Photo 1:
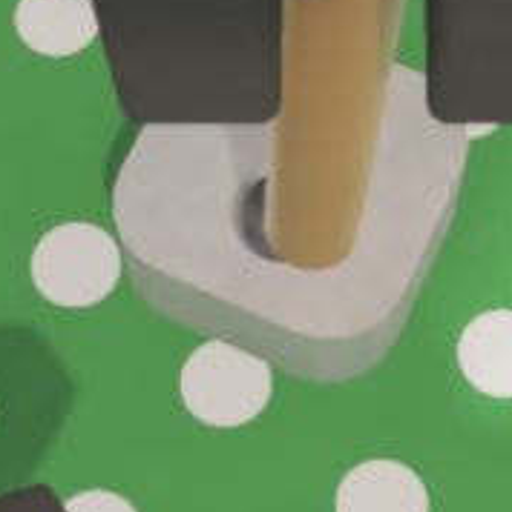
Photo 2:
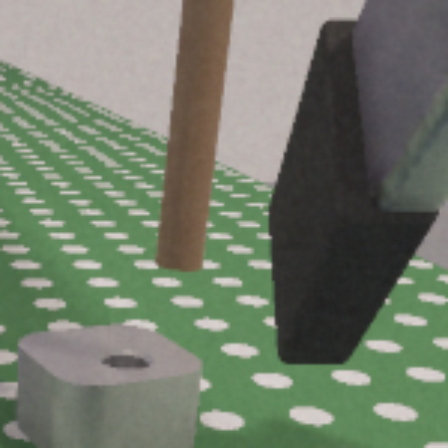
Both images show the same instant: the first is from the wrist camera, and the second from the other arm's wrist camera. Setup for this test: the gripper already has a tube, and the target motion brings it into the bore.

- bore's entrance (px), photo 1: [285, 211]
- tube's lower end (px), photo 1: [313, 225]
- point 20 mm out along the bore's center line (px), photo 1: [283, 145]
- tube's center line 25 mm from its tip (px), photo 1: [324, 131]
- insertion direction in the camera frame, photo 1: [-0.02, 0.36, 0.93]
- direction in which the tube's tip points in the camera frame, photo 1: [-0.06, 0.36, 0.93]
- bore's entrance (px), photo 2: [125, 359]
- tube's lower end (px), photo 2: [178, 265]
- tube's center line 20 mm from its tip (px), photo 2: [190, 163]
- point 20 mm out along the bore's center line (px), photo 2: [132, 266]
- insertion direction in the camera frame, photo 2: [-0.07, 0.93, 0.37]
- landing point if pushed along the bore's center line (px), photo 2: [169, 366]
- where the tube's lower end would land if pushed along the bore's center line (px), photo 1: [312, 290]
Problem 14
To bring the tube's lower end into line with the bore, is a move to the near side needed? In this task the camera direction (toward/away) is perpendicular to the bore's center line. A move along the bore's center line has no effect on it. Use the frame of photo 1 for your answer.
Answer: no
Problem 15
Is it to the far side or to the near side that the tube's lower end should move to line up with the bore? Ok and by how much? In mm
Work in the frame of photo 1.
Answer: 8.9 mm to the far side
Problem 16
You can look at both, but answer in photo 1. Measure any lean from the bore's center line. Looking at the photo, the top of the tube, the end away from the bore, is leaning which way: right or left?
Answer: right
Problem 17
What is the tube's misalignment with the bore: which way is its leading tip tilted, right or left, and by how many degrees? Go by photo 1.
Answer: Left, 2.0 degrees
